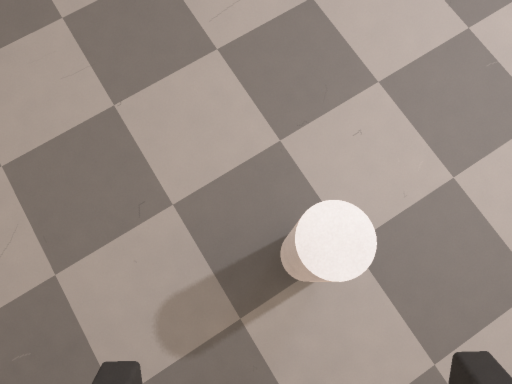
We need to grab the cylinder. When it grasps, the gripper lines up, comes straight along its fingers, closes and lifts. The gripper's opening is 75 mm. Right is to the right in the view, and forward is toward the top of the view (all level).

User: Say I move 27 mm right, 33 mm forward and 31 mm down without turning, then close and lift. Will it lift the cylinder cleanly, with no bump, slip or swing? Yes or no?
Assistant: Yes

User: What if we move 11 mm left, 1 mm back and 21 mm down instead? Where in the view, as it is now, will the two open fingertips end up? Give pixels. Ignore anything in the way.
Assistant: (125, 373) and (375, 366)

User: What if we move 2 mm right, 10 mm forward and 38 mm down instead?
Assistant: (181, 326) and (393, 321)
